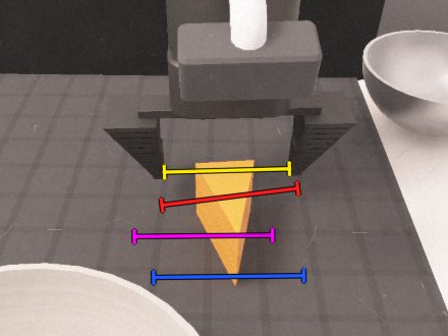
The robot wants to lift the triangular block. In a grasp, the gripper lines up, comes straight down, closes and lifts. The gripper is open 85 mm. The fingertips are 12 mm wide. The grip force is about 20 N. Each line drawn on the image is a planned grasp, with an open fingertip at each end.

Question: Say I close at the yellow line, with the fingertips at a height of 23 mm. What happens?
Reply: The fingers miss it, and close on air.
